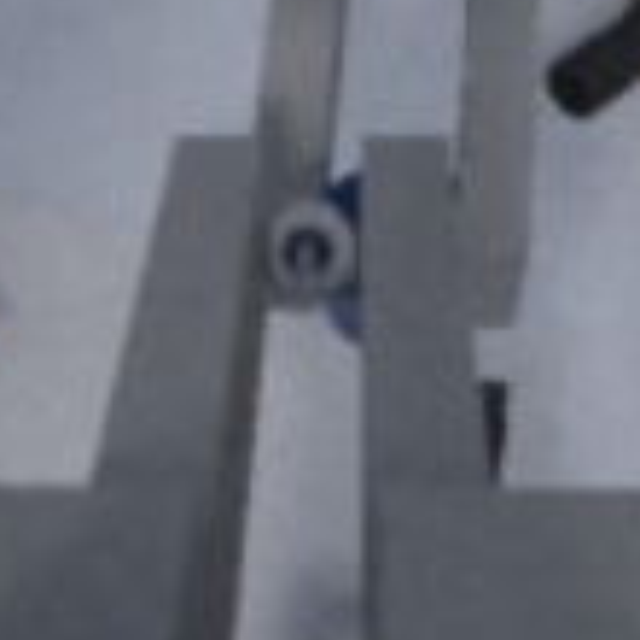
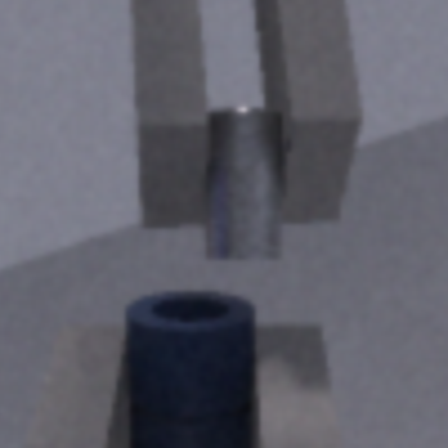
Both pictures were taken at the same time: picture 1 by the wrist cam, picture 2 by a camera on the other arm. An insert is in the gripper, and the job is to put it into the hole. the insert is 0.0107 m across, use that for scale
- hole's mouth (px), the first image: [384, 232]
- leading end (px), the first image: [319, 260]
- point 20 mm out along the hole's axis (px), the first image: [385, 170]
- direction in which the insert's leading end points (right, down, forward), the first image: [0.07, 0.07, 1.00]
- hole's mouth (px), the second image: [190, 309]
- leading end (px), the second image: [243, 259]
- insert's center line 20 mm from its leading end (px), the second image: [243, 114]
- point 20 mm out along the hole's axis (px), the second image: [188, 163]
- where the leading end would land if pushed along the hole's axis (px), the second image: [242, 296]
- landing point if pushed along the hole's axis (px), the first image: [320, 274]
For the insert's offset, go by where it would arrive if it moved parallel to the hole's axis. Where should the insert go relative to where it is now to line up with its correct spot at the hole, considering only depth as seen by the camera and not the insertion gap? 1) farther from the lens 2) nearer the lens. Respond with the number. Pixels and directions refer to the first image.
1
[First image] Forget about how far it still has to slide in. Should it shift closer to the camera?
No
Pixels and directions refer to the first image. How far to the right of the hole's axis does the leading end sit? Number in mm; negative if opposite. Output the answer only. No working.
-8
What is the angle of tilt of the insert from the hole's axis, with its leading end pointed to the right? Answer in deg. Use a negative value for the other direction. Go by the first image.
2
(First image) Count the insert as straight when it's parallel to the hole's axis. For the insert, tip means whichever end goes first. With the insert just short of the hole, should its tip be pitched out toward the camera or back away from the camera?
Out toward the camera
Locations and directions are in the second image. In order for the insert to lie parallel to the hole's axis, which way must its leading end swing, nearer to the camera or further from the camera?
further
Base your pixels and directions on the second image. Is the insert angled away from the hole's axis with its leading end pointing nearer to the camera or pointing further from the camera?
nearer
